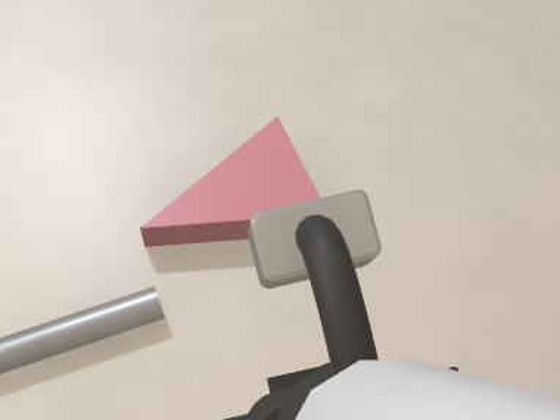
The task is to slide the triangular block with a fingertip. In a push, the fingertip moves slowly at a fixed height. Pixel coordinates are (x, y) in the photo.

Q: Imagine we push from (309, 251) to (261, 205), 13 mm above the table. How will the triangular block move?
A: It slides, and turns counterclockwise by about 10° (seen from above).
